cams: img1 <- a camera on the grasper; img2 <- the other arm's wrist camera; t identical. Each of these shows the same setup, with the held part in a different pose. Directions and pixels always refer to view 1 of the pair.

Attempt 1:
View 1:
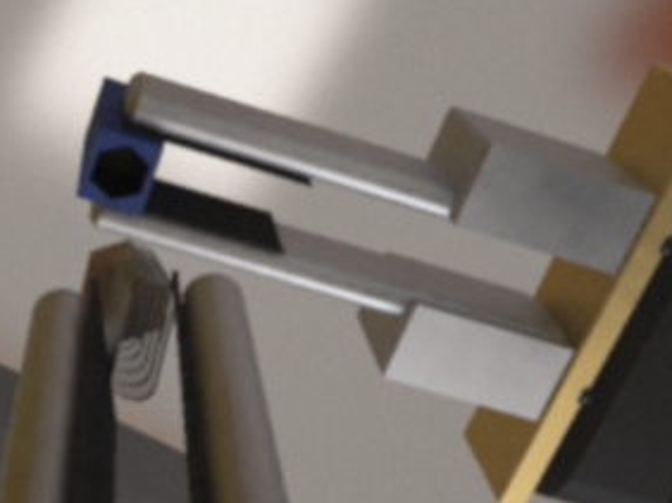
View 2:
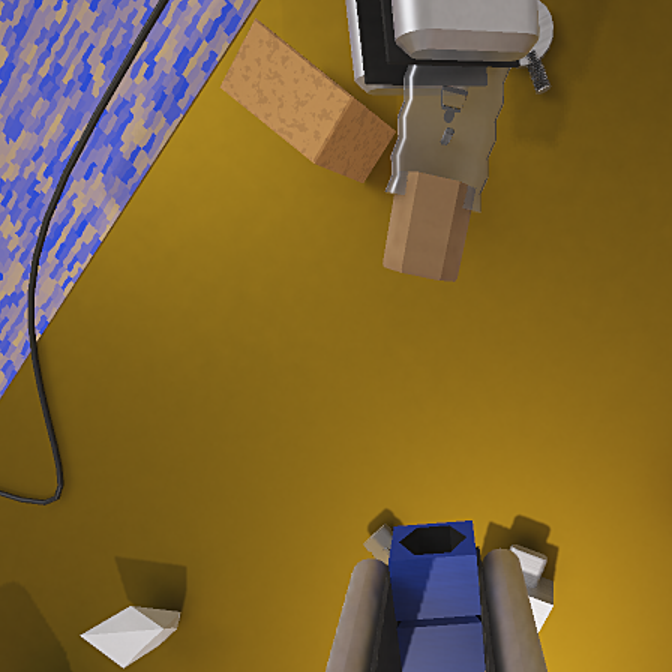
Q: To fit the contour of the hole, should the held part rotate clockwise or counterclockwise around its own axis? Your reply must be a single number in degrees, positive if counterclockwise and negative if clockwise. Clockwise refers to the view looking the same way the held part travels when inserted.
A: -4
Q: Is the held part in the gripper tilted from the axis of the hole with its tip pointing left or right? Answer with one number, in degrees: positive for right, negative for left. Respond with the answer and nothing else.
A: -5
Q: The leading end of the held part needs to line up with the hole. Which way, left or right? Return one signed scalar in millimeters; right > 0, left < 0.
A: -0.5
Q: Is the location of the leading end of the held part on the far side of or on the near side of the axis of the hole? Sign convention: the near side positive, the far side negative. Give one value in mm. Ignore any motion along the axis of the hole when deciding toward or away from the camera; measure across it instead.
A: +1.9
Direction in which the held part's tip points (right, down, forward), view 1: [-0.11, -0.05, 0.99]
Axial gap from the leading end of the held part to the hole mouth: 42.0 mm

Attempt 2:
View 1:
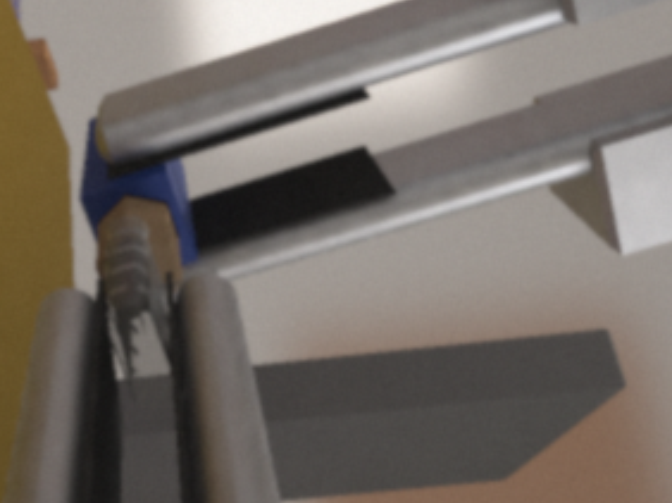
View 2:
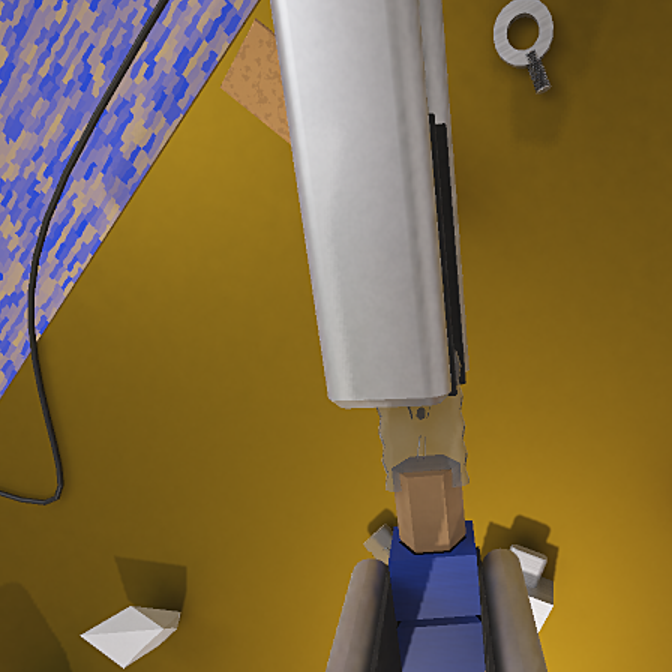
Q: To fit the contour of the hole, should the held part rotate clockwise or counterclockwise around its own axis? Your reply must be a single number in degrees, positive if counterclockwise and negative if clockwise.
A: 0
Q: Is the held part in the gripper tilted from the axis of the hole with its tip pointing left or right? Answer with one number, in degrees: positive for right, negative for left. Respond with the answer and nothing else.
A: 0
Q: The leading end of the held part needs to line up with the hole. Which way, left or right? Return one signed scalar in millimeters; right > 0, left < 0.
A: +0.1
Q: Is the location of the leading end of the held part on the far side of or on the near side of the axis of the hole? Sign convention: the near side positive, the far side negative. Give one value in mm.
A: 0.0
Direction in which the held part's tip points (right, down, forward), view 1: [-0.02, -0.31, 0.95]
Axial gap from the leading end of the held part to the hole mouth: 0.2 mm

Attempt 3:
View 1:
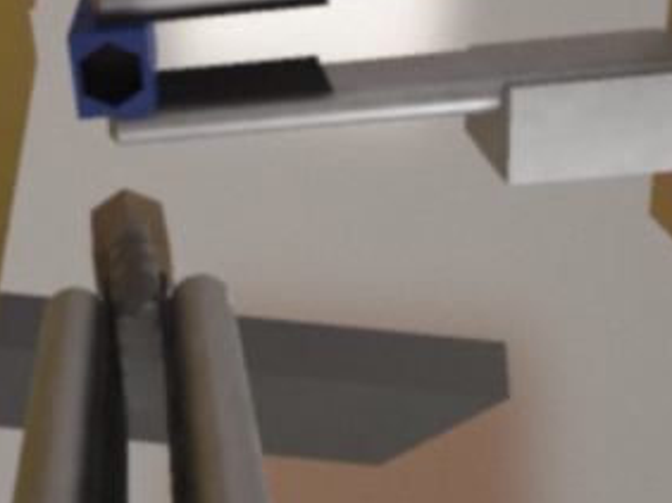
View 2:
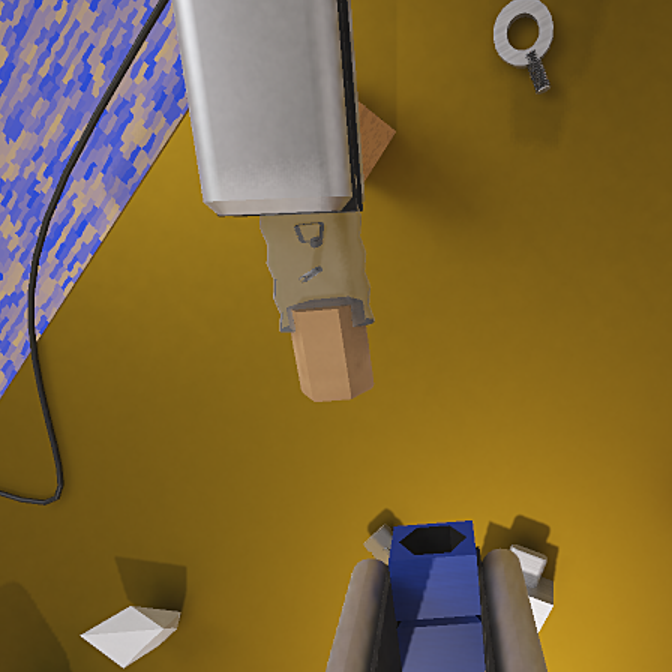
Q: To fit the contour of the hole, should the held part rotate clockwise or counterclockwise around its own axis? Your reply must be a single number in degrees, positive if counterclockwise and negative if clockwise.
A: +1
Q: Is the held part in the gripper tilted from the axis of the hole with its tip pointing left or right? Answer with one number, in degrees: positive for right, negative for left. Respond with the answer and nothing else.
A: -5
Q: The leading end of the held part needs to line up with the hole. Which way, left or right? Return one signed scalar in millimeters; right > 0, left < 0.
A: -4.7
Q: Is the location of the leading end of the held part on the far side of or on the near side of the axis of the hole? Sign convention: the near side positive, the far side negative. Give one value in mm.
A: -10.8
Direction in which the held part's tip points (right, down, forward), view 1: [-0.07, -0.36, 0.93]
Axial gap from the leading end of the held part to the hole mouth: 26.6 mm
